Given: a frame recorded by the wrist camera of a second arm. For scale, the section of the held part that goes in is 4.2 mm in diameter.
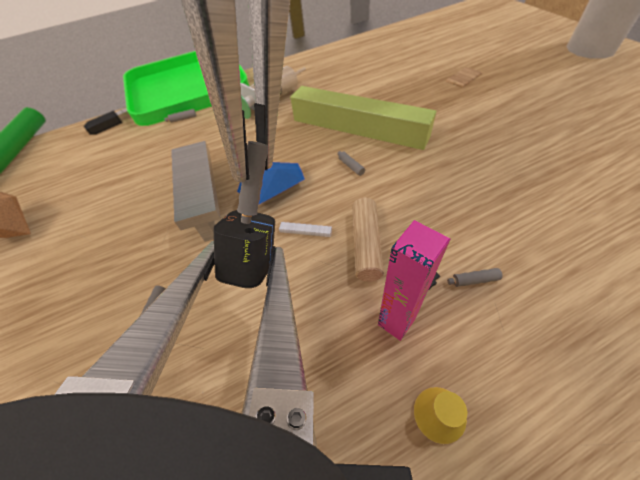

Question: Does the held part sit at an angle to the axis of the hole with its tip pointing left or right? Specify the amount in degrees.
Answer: 7° left
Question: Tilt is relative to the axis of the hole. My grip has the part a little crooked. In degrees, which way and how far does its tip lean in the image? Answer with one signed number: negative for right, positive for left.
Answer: 7°
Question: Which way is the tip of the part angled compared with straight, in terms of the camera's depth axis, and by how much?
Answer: Toward the camera, 6°
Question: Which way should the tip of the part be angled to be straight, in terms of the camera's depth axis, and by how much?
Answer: Away from the camera, 6°
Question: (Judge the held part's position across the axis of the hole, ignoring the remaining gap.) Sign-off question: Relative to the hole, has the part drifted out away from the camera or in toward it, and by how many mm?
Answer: In toward the camera, 1.8 mm
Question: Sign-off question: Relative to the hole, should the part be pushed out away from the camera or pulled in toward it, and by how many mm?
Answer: Out away from the camera, 1.8 mm
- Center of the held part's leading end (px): (245, 221)
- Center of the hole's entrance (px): (249, 230)
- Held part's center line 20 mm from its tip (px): (253, 176)
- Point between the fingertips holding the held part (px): (253, 173)
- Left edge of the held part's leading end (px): (240, 221)
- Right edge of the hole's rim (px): (255, 230)
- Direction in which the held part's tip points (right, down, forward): [-0.24, 0.90, 0.36]
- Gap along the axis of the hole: 5.1 mm
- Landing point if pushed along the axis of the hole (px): (245, 232)
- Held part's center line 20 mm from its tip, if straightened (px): (246, 176)
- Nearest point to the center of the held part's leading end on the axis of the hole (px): (250, 220)
